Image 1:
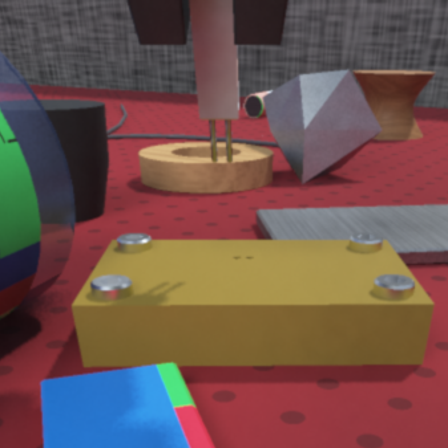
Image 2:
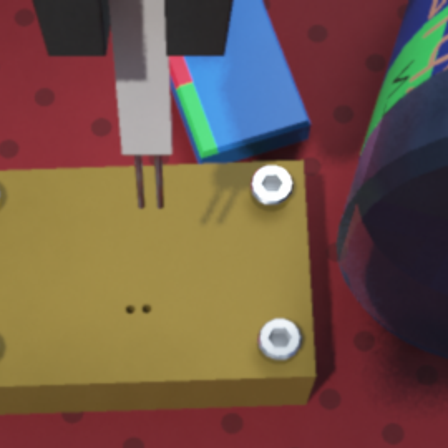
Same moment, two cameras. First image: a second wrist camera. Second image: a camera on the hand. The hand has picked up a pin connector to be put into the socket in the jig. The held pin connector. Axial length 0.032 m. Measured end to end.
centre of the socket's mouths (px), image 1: [243, 257]
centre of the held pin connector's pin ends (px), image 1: [222, 160]
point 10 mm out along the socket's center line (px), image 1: [242, 201]
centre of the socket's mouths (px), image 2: [138, 308]
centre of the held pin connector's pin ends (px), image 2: [151, 206]
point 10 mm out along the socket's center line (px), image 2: [132, 270]
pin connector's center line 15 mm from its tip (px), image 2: [143, 80]
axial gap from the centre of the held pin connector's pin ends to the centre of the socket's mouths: 17.3 mm
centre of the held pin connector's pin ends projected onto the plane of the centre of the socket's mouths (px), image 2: [159, 281]
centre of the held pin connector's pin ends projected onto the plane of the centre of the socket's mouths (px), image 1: [225, 264]
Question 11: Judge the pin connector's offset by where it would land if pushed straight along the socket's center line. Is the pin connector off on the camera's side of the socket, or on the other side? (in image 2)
the other side
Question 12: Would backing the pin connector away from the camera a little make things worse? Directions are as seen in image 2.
Yes
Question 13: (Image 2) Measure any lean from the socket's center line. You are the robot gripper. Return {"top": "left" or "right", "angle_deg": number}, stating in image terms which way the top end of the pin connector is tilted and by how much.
{"top": "right", "angle_deg": 3}
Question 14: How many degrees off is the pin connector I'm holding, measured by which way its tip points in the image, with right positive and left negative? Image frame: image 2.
-3°
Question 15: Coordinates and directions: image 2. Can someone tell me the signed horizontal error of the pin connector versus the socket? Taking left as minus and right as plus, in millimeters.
+3.8 mm
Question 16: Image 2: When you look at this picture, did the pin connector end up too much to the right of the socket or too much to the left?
right
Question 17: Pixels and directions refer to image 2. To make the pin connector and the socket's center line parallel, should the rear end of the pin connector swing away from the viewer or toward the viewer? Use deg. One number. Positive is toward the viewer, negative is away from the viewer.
22
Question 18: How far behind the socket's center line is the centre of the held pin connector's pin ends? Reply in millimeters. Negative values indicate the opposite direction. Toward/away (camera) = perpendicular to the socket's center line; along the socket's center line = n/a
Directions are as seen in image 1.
-4.5
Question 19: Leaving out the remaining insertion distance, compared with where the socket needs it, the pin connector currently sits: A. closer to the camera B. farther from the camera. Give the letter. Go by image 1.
A
